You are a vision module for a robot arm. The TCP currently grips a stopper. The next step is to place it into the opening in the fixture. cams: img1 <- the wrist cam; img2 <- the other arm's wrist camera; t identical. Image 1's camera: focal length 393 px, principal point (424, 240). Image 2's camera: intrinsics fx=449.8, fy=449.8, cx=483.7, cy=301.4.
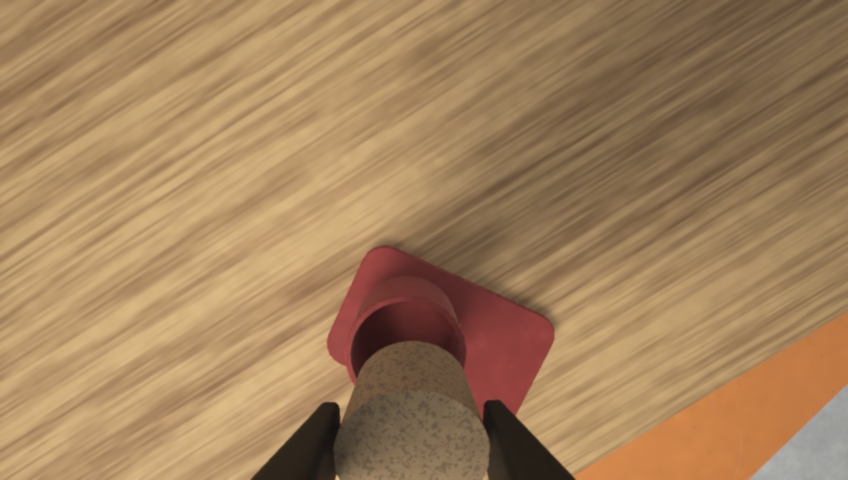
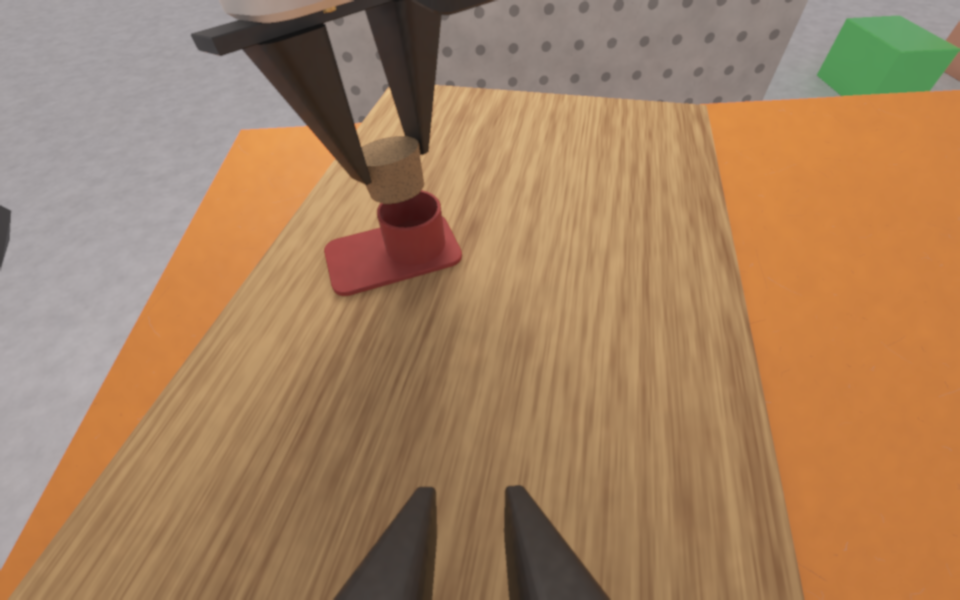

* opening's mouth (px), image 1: (405, 355)
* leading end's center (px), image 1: (412, 390)
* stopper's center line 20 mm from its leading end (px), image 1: (412, 448)
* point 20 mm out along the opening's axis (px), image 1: (405, 387)
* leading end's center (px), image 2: (397, 188)
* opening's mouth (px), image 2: (408, 208)
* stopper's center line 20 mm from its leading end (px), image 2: (386, 154)
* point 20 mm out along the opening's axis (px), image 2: (402, 178)
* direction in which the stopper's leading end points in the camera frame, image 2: [0.14, 0.73, 0.67]
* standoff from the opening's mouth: 12.0 mm
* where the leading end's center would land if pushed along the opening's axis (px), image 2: (400, 206)
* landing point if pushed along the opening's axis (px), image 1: (411, 370)
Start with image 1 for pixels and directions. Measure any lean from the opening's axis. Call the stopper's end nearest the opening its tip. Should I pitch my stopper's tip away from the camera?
Yes.
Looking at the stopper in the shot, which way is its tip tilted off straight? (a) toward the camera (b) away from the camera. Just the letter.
a
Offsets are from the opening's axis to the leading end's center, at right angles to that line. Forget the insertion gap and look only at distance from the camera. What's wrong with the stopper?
Too far from the camera.
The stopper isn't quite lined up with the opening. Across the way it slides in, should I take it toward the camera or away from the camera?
toward
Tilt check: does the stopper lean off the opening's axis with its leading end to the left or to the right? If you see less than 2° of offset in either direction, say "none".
none
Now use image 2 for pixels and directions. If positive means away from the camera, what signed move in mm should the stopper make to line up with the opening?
-3.3 mm
